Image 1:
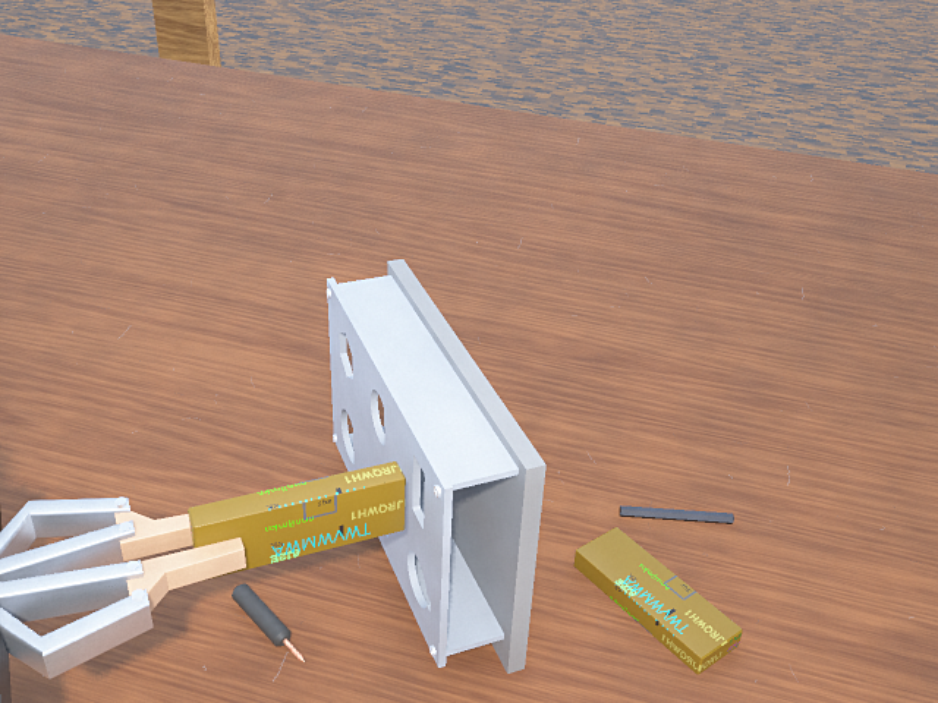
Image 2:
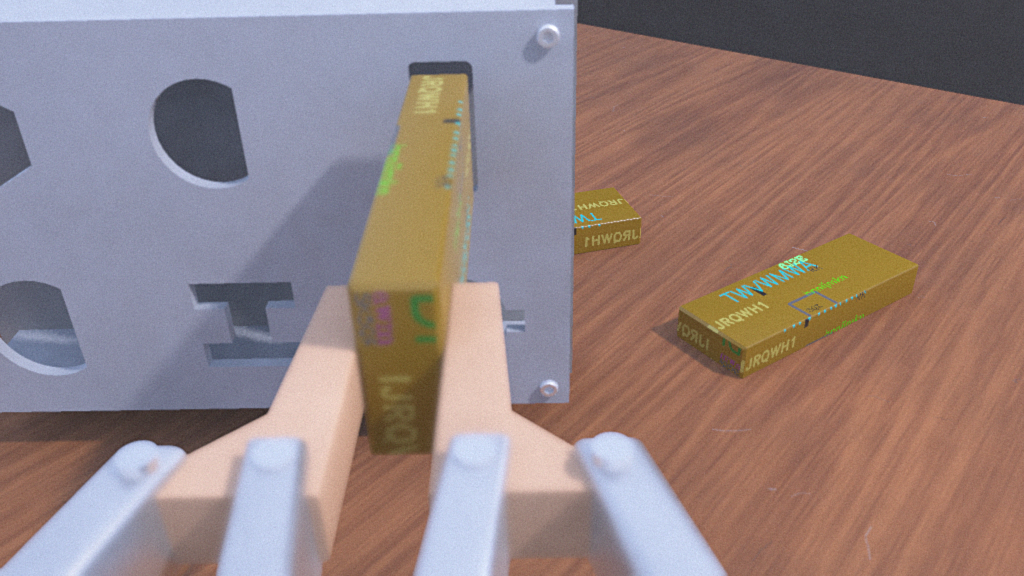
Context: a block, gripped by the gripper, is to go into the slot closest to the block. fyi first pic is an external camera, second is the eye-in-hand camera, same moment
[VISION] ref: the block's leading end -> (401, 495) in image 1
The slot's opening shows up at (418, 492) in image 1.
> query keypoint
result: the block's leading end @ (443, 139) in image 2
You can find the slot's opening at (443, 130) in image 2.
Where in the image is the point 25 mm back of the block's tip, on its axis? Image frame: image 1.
(343, 509)

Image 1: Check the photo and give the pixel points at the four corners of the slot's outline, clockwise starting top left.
(413, 453), (424, 474), (423, 531), (412, 509)

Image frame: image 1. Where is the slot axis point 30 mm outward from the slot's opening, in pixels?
(349, 508)

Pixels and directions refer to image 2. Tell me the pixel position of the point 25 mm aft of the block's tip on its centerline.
(435, 188)

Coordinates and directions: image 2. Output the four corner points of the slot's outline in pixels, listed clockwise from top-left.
(406, 62), (472, 60), (478, 193), (417, 194)

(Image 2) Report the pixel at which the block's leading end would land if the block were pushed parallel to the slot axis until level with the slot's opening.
(445, 126)

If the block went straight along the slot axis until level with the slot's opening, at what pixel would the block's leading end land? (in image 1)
(418, 491)

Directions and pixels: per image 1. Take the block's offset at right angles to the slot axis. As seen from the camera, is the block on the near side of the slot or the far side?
near

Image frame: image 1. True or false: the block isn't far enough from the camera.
True
